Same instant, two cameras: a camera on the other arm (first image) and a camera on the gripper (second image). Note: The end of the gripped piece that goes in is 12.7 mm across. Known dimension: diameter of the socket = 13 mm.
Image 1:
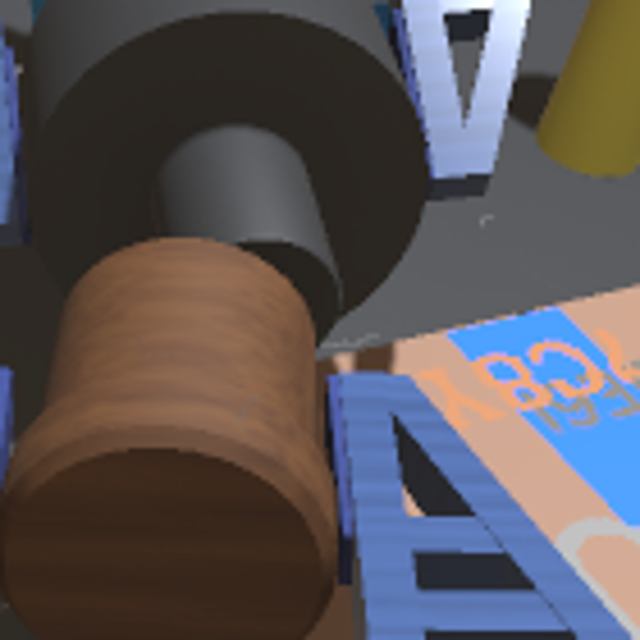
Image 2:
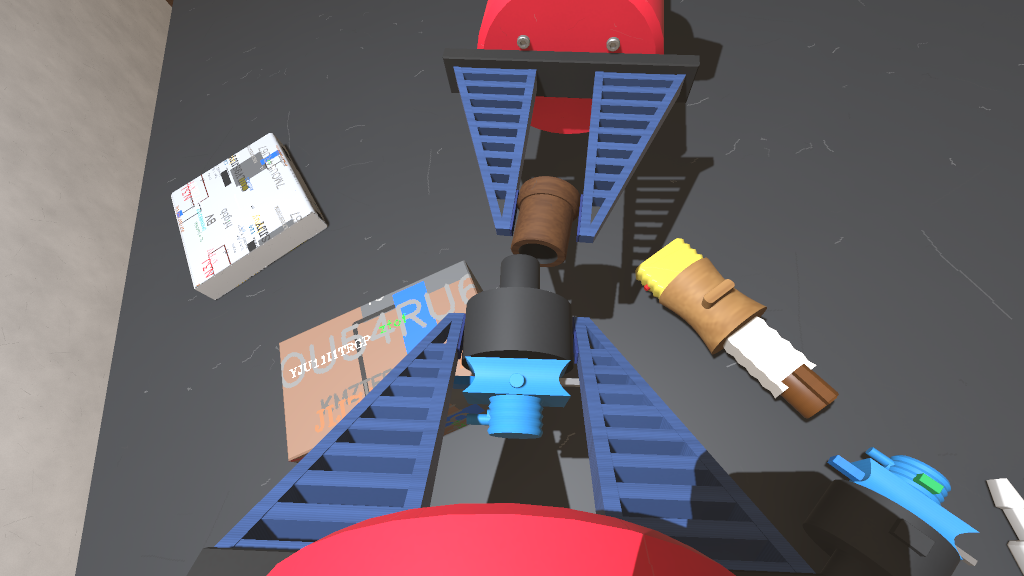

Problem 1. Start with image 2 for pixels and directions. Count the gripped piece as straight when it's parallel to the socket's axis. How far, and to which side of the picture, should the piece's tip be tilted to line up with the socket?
9.7° to the right
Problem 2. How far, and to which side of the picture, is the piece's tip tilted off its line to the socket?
9.7° to the left
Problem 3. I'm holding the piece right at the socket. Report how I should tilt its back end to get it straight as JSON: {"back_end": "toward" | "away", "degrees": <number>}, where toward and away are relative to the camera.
{"back_end": "away", "degrees": 1.5}
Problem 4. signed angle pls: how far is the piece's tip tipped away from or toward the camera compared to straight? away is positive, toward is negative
+1.5°
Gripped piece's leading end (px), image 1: (257, 308)
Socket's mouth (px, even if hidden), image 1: (187, 342)
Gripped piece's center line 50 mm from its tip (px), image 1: (184, 4)
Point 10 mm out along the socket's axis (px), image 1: (195, 265)
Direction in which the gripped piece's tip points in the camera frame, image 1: [0.11, 0.55, -0.83]
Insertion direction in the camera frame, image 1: [-0.06, 0.55, -0.83]
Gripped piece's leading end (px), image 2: (520, 263)
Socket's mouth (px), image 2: (537, 254)
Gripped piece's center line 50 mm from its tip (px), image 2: (515, 424)
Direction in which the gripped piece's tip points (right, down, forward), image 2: [0.04, -0.91, 0.42]
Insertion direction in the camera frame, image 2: [0.21, -0.89, 0.40]
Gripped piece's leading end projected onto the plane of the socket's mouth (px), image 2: (523, 251)
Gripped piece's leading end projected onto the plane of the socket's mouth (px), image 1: (255, 344)
